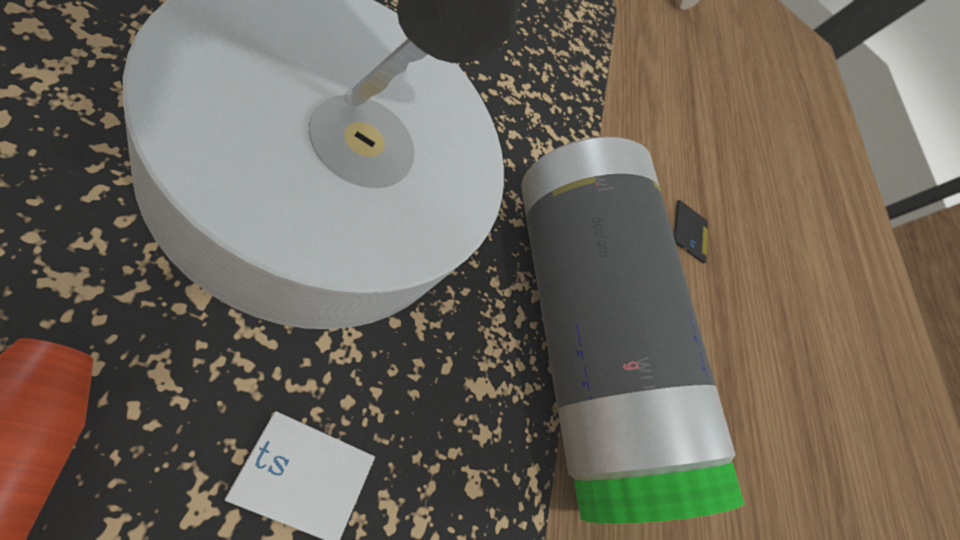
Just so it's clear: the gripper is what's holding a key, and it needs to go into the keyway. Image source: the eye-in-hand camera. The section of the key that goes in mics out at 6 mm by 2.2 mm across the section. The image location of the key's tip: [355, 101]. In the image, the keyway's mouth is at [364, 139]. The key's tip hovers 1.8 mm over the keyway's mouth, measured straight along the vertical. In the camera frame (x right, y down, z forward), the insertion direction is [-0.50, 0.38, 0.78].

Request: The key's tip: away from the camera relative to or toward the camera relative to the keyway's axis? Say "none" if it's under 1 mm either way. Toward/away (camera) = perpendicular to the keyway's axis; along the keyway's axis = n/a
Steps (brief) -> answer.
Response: Tip at [355, 101], keyway at [364, 139]
Gap along the axis ≈ 1.8 mm
Pushed straight in, it lands at [353, 105]
Its miss has a component of 24.4 px away from the camera
Scale that way ≈ 2.52 px/mm
Offset = 24.4 / 2.52 = 9.7 mm
=> away
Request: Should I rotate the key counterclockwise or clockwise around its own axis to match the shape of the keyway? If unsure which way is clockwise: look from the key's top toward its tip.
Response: clockwise
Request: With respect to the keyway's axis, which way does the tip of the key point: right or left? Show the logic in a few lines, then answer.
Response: Tip at [355, 101]
30 mm back along its center line: [418, 46]
If it were straight, that would be at [389, 26]
The difference has a component of 34.9 px right
At about 4.16 px/mm, that's 34.9 / 4.16 = 8.4 mm
Its top leans asin(8.4 / 30) = 16° that way, so its tip points left
=> left
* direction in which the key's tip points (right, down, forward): [-0.72, 0.27, 0.64]
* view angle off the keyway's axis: 40°
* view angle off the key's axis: 47°
